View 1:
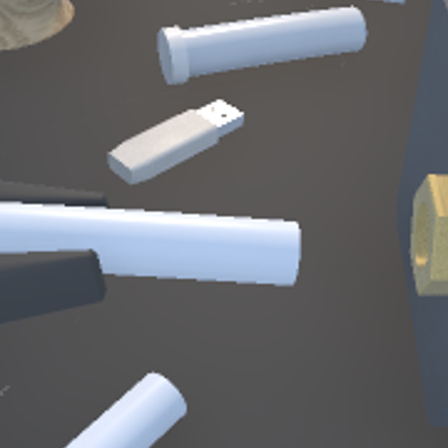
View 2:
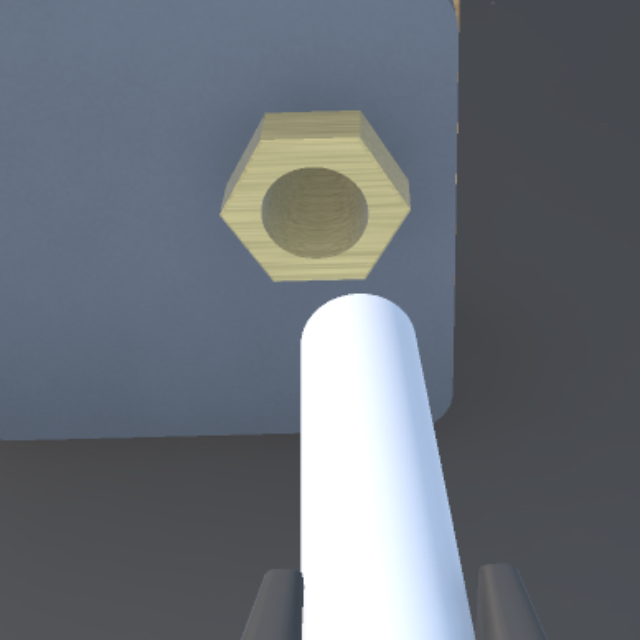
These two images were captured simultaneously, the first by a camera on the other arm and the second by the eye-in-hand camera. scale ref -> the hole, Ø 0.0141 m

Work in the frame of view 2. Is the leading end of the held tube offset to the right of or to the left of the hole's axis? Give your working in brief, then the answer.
Tip at (358, 344), hole at (314, 214)
Gap along the axis ≈ 26.4 mm
Pushed straight in, it lands at (359, 216)
Its miss has a component of 44.7 px to the right
Scale that way ≈ 7.63 px/mm
Offset = 44.7 / 7.63 = 5.9 mm
Answer: right

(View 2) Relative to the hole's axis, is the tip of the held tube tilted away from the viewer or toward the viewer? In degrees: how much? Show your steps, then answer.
Tip at (358, 344)
30 mm back along its center line: (377, 539)
If it were straight, that would be at (356, 571)
The difference has a component of 30.7 px toward the viewer
At about 8.28 px/mm, that's 30.7 / 8.28 = 3.7 mm
Its tail end leans asin(3.7 / 30) = 7° that way, so its tip points away from the viewer
Answer: away, 7 degrees

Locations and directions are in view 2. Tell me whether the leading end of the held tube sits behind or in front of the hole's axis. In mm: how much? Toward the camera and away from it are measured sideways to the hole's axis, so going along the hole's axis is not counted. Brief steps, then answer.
View 2: tip at (358, 344), hole at (314, 214)
View 1: tip at (293, 253), hole at (421, 235)
Let g be the gap along the axis, d the offset away from view 2's camera, and s the offset to the right in view 2
s ≈ 5.9 mm
In view 2 it looks 13.7 mm out along the axis: 0.52 g + 0.85 d - 0.04 s = 13.7
In view 1 it looks 24.9 mm out along the axis: 0.98 g + 0.16 d - 0.15 s = 24.9
Solving: g = 26.3 mm, d = 0.3 mm
Answer: behind, 0.3 mm

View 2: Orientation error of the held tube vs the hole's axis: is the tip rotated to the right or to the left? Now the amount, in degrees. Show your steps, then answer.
Tip at (358, 344)
30 mm back along its center line: (377, 539)
If it were straight, that would be at (356, 571)
The difference has a component of 18.4 px to the right
At about 12.09 px/mm, that's 18.4 / 12.09 = 1.5 mm
Its tail end leans asin(1.5 / 30) = 3° that way, so its tip points to the left
Answer: left, 3 degrees
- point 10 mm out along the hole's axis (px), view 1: (373, 233)
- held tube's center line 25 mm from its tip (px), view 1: (166, 244)
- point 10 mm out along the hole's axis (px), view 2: (311, 256)
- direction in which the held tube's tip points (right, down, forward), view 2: [-0.06, -0.40, 0.92]
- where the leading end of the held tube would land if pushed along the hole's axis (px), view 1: (425, 257)
